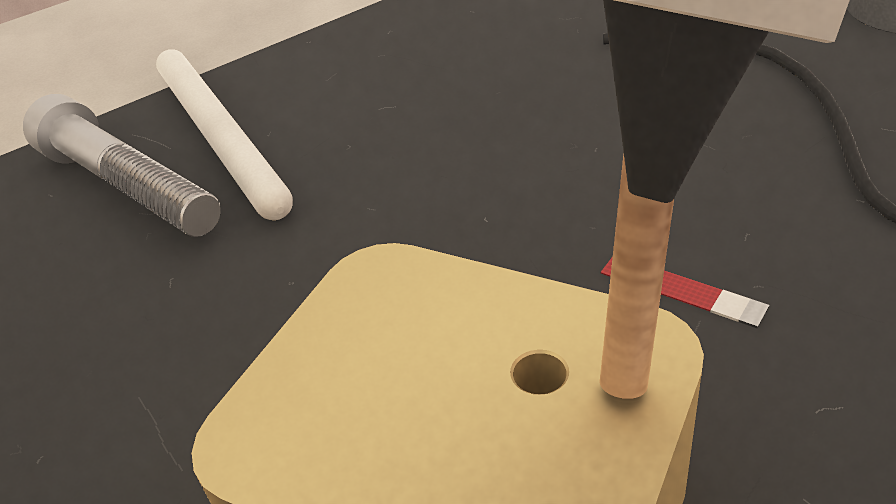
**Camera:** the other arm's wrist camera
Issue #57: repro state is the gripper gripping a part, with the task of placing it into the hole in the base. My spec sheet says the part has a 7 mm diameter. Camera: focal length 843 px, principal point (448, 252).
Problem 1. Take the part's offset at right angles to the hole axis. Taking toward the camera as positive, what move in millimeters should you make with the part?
-2.9 mm
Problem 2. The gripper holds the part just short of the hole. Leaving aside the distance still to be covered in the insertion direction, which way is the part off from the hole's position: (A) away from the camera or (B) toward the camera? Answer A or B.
B
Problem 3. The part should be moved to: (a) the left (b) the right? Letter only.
a
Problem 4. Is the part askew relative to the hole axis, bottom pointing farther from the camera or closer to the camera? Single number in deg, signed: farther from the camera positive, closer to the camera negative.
-13
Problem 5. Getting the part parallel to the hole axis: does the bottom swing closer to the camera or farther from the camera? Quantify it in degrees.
13° farther
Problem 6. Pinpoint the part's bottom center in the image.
(623, 383)
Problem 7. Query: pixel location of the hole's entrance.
(539, 371)
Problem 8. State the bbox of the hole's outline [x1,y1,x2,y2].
[512, 351, 566, 392]
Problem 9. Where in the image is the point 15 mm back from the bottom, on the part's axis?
(634, 297)
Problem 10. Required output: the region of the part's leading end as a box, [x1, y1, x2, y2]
[599, 369, 647, 398]
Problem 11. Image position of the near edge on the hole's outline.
(538, 392)
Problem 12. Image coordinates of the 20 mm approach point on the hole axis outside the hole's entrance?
(534, 275)
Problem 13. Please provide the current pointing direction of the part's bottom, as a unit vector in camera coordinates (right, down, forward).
[0.00, 0.87, 0.48]
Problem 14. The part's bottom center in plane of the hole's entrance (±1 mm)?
Yes
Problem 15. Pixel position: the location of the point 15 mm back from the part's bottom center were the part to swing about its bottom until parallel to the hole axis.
(626, 311)
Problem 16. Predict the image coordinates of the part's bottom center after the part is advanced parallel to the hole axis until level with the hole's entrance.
(623, 387)
